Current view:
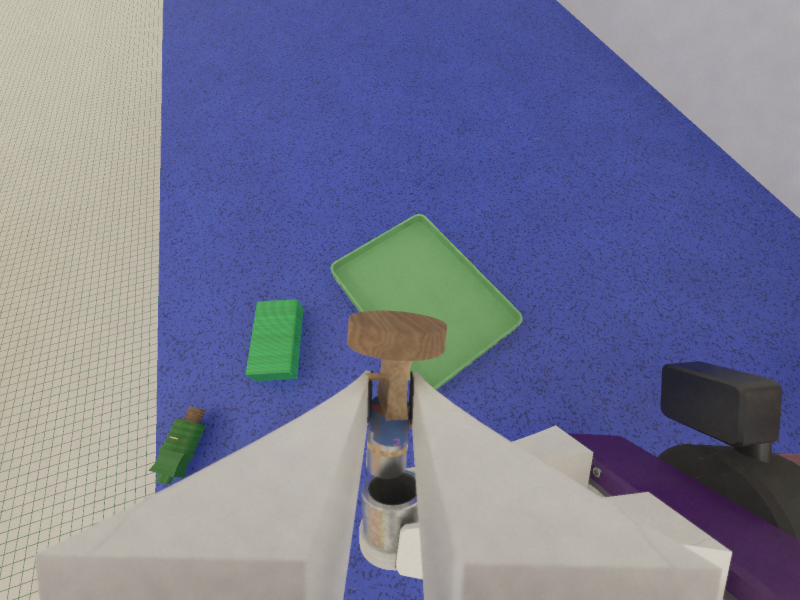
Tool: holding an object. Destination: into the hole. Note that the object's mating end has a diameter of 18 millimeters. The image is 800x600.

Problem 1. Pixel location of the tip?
(385, 465)
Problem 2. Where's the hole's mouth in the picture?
(393, 487)
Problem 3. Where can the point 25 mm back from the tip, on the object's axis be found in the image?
(390, 414)
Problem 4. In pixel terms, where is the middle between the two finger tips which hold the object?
(391, 389)
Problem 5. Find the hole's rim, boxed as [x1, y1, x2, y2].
[369, 472, 417, 503]
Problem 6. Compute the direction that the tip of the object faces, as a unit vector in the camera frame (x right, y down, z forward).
[-0.08, 0.98, 0.15]
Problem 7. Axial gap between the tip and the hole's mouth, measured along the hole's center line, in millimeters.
5.1 mm
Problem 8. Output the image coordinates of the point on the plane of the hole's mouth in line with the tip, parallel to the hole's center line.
(386, 476)
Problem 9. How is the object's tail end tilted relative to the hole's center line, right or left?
Right
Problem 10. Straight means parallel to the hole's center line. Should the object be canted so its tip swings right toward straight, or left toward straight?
Right
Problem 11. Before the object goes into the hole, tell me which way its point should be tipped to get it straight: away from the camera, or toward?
Toward
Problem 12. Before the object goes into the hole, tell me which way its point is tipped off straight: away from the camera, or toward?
Away
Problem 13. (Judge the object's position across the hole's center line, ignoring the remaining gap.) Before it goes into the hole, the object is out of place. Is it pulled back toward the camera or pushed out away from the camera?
Pushed out
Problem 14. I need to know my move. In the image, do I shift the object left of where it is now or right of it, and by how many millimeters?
Right of it, 3.3 mm
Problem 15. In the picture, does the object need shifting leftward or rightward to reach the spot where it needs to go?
It needs shifting rightward.
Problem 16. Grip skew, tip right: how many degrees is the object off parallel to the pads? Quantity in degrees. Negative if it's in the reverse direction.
-3
